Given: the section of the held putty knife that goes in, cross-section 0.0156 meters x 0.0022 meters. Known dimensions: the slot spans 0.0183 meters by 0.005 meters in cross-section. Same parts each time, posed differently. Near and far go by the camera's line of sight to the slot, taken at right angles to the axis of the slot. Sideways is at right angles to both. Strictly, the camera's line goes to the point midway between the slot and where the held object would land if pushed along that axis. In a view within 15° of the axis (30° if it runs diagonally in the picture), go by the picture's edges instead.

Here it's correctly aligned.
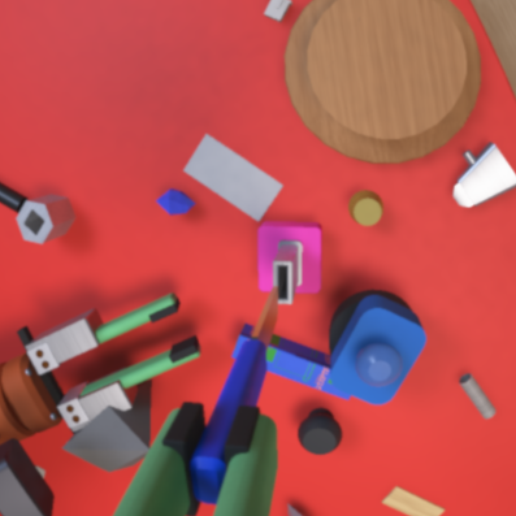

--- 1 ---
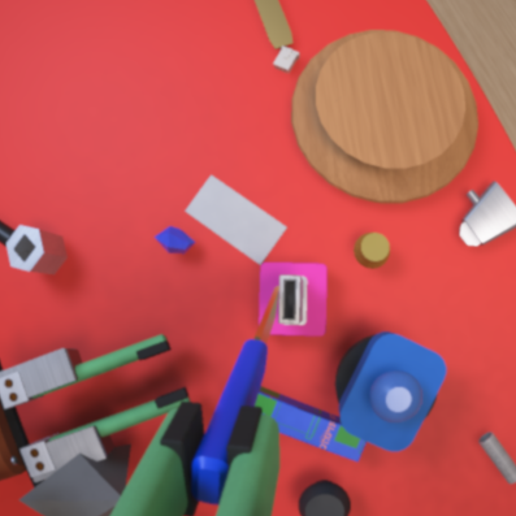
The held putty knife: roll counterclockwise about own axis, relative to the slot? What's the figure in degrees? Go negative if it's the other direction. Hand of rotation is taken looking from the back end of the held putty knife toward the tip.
-8

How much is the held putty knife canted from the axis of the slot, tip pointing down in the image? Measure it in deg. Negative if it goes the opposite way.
-19

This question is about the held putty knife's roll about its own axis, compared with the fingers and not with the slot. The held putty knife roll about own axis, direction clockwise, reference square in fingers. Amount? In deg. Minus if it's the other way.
8

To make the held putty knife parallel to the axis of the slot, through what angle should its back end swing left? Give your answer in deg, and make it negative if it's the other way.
-2

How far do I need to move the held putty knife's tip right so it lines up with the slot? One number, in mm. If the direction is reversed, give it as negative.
6.0

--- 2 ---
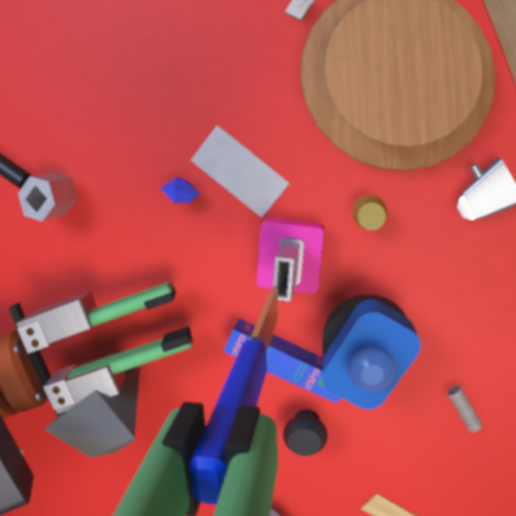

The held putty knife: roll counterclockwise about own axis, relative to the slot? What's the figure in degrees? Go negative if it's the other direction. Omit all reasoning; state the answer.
5

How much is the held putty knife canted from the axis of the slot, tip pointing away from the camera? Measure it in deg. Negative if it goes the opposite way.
-1

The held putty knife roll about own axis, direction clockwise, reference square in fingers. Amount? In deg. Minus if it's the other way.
-1

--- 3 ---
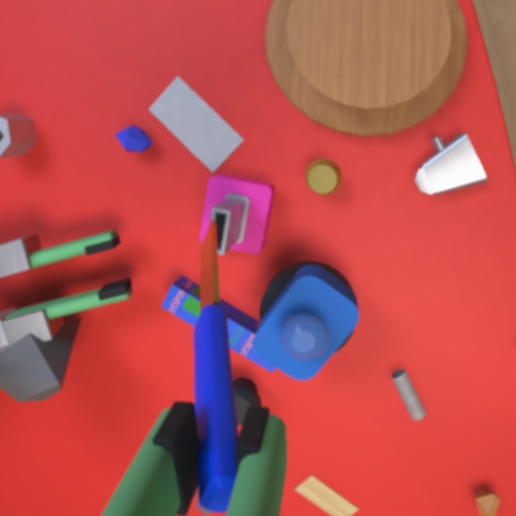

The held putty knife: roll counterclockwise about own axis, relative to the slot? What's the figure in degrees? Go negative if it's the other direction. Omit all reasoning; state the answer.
-12

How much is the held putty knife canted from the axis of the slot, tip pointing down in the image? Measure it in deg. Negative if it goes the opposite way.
-17

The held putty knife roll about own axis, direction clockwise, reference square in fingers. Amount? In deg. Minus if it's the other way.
25

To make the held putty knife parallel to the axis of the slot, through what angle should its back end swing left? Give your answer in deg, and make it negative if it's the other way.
13

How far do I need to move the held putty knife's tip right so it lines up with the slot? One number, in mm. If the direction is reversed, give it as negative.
-1.5

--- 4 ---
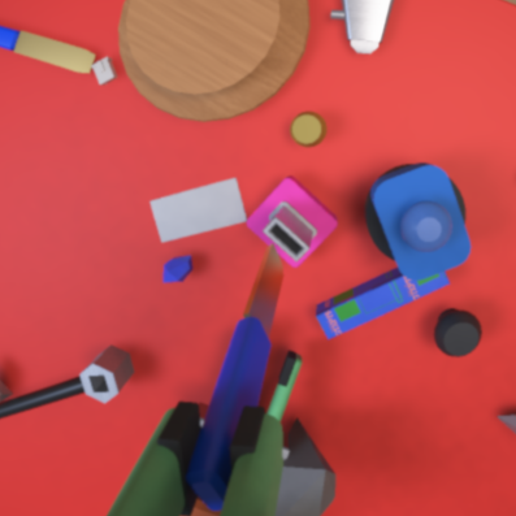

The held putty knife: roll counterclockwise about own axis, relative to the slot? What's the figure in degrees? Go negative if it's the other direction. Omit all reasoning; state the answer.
-28

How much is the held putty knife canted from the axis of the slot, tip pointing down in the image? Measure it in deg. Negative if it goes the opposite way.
-10

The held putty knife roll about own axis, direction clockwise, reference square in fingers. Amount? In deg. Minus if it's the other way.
-20

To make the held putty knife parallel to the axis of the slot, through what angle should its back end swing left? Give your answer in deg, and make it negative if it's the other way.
-1

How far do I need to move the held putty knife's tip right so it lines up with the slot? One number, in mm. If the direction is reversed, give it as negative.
2.2

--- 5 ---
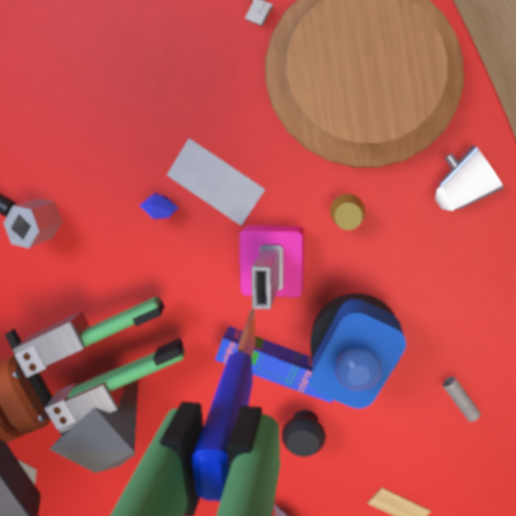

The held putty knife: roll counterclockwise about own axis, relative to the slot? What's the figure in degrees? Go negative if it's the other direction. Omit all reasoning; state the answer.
0

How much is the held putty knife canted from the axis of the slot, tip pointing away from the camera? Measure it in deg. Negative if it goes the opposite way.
8

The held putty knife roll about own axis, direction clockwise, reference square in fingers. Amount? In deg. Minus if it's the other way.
0

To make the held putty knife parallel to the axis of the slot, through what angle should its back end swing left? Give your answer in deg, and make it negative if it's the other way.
2

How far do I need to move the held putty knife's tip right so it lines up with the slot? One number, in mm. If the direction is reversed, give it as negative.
-3.7

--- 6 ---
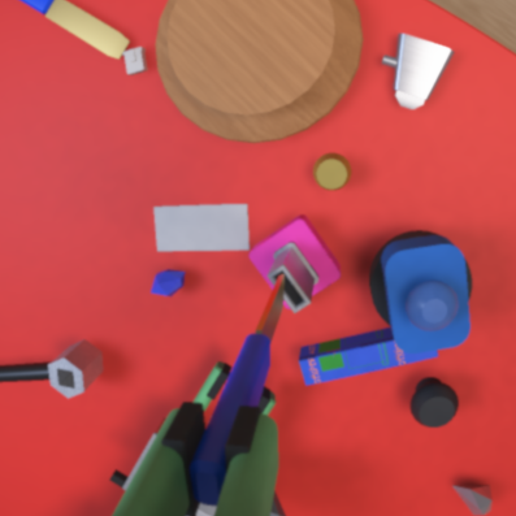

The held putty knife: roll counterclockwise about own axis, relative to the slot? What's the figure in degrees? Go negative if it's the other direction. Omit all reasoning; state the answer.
-37

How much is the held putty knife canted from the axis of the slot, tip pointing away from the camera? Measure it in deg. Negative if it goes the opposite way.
-3

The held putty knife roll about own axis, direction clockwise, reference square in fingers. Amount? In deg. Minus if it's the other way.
1

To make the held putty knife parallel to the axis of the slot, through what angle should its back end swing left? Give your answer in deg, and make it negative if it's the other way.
0

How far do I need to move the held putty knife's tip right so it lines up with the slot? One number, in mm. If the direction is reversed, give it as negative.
3.2
